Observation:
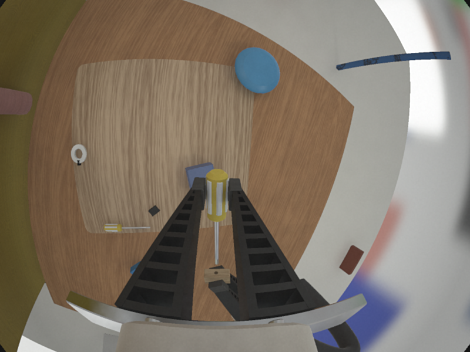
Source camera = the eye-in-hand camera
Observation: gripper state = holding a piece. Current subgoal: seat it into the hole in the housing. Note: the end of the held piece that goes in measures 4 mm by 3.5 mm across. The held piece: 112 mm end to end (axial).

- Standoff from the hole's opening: 16 mm
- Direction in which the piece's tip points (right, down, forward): [-0.06, 0.89, 0.44]
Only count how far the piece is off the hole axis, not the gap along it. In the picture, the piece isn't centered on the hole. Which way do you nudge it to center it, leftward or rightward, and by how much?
Leftward, 2 mm
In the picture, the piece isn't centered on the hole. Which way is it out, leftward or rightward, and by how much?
Rightward, 2 mm
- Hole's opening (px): [216, 272]
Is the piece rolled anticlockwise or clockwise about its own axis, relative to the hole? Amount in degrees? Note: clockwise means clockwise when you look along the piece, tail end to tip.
Can't tell exactly from this view: probably between 39 degrees clockwise and 44 degrees anticlockwise. A closer look or another angle would help.
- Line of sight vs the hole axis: 33 degrees
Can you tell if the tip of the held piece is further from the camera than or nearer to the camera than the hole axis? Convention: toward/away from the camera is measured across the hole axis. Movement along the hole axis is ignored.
Further
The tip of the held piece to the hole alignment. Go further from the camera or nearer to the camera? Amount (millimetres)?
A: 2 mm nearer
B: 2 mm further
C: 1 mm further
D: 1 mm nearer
A
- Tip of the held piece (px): [216, 263]
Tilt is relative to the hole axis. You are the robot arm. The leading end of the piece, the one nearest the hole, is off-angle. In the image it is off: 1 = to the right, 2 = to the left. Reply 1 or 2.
2
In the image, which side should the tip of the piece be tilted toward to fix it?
Right
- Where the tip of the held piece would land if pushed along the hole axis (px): [217, 270]
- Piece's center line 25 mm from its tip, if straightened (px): [215, 249]
